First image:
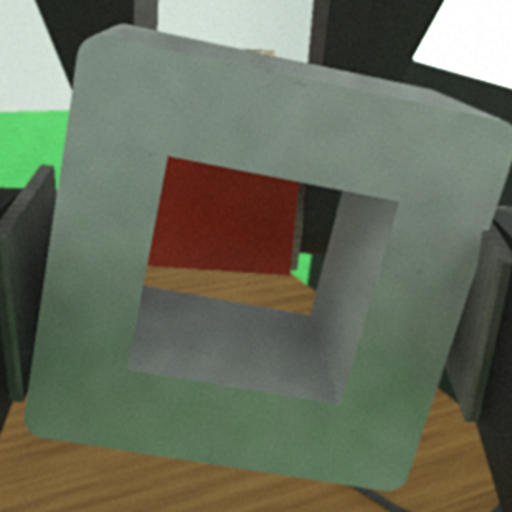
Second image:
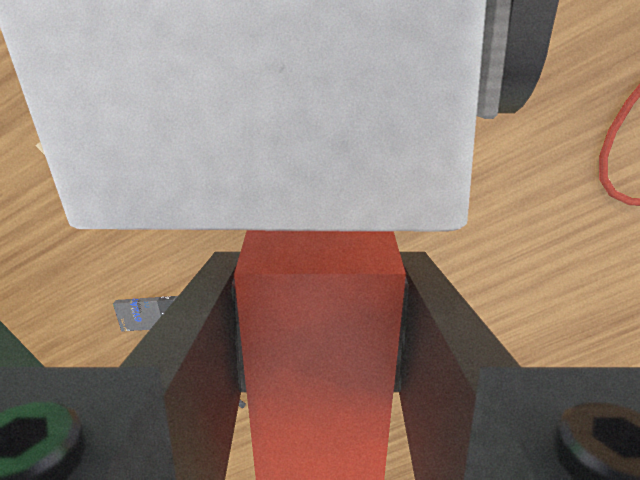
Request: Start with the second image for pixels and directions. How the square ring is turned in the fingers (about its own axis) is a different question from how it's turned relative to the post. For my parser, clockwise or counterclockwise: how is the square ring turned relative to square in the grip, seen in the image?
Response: clockwise
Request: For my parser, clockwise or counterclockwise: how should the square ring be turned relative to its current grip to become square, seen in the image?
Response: counterclockwise
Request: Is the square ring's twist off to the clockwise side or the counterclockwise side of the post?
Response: clockwise
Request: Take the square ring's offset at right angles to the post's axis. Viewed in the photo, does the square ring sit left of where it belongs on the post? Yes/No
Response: Yes
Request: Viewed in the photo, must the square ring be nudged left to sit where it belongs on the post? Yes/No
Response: No
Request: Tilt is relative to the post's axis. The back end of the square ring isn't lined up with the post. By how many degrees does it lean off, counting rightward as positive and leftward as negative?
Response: -4°
